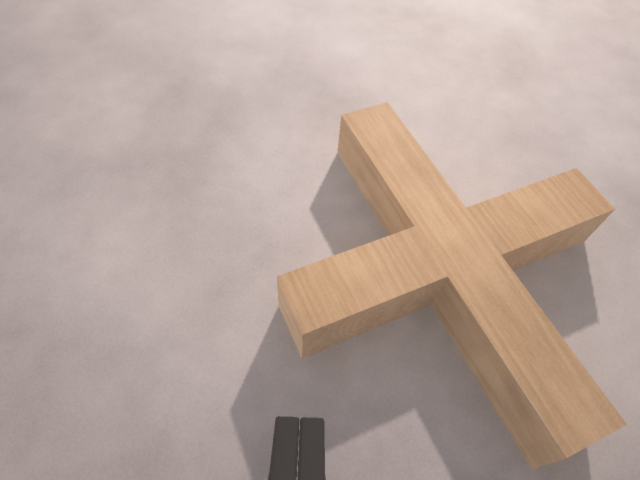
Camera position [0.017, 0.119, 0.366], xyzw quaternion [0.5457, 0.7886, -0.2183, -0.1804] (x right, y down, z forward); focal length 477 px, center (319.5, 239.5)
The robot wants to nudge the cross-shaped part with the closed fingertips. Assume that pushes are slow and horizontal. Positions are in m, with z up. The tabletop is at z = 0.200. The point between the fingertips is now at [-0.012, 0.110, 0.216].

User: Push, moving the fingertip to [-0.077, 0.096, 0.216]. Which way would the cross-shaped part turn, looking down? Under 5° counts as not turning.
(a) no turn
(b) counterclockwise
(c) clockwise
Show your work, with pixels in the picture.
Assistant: The push goes from [299, 426] to [327, 242].
In the picture, it goes mostly up.
The center of mass is at [448, 256]. Projected to the push's height, it's at [451, 251].
The push's line passes left of the center of mass.
Pushing up, left of the center of mass, turns it clockwise.
Answer: c

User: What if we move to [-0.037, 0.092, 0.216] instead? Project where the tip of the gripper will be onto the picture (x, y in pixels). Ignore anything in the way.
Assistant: [277, 332]
